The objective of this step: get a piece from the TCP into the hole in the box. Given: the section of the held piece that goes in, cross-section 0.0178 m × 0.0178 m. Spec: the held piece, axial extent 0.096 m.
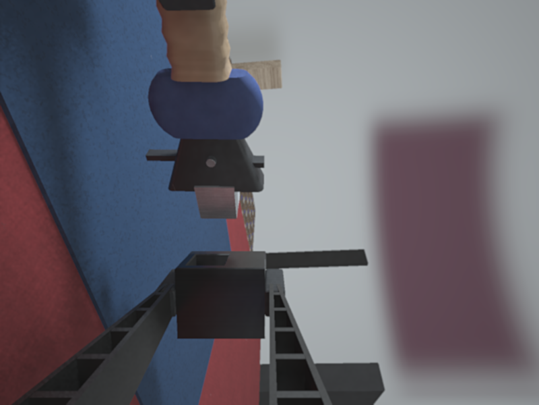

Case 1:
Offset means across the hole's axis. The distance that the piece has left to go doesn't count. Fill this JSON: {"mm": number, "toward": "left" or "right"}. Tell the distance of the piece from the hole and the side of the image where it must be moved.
{"mm": 7, "toward": "left"}
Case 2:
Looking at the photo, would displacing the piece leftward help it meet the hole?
Yes
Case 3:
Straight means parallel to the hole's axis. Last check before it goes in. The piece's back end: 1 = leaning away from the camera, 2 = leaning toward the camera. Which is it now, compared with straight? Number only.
2
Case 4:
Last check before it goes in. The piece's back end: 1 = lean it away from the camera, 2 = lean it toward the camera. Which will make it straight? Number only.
1
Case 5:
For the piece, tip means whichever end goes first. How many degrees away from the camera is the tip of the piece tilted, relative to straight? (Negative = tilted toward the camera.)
34°
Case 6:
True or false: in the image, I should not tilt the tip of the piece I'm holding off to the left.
False
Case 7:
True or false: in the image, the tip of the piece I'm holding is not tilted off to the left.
True
